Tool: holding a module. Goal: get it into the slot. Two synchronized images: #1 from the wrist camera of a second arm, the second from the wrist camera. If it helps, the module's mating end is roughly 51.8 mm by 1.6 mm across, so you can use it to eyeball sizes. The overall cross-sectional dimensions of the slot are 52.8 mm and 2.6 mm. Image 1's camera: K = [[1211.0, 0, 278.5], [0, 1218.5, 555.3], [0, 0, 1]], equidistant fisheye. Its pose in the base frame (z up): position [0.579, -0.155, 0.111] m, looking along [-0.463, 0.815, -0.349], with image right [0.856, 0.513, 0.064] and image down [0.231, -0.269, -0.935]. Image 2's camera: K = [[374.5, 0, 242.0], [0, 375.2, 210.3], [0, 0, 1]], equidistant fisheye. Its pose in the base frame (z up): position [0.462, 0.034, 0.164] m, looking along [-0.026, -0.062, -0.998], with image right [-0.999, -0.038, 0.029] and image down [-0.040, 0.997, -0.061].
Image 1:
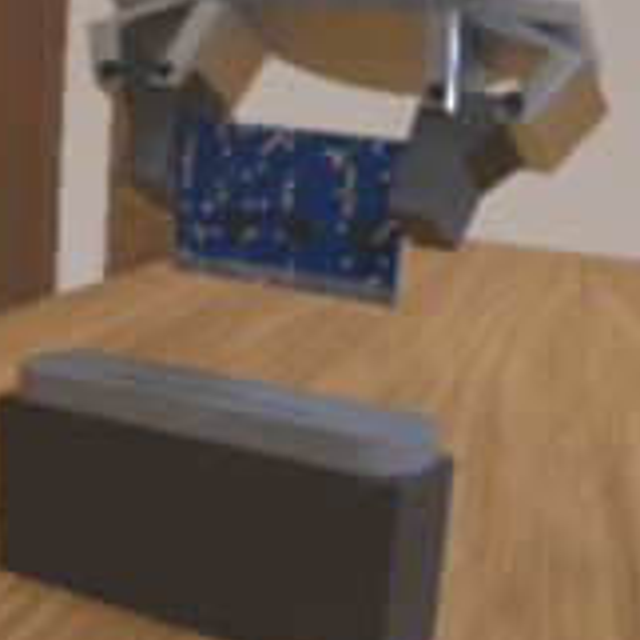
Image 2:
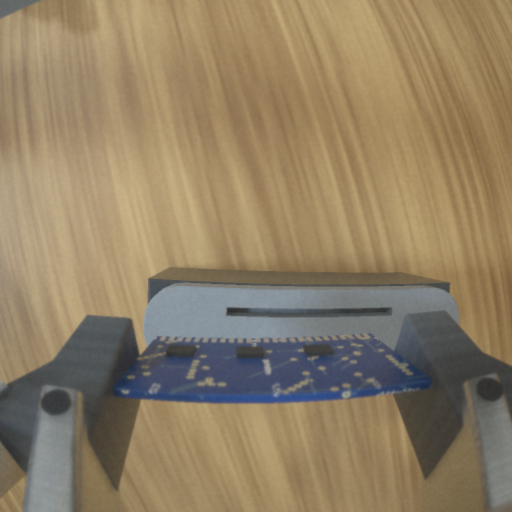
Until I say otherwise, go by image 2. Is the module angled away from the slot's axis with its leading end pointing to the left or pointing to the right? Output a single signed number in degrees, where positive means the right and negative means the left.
1.6
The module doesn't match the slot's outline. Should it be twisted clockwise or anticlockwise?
clockwise
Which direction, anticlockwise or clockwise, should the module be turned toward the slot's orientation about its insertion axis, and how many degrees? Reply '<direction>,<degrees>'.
clockwise,2.2
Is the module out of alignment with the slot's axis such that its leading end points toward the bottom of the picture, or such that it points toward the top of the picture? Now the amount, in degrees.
down, 0.1°
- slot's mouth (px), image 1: [199, 392]
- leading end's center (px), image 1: [278, 286]
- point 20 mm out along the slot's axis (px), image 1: [204, 300]
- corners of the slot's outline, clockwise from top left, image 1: [101, 374], [108, 372], [308, 412], [302, 414]
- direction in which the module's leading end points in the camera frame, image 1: [-0.09, 0.93, 0.36]
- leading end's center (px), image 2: [265, 340]
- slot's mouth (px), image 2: [313, 313]
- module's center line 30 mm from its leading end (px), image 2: [276, 392]
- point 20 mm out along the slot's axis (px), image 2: [330, 329]
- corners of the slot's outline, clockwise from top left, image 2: [227, 307], [392, 307], [392, 315], [227, 316]
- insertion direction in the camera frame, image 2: [-0.03, 0.06, 1.00]
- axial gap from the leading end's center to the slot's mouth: 24.8 mm
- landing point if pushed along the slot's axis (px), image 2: [258, 317]
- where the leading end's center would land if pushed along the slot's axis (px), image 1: [270, 404]
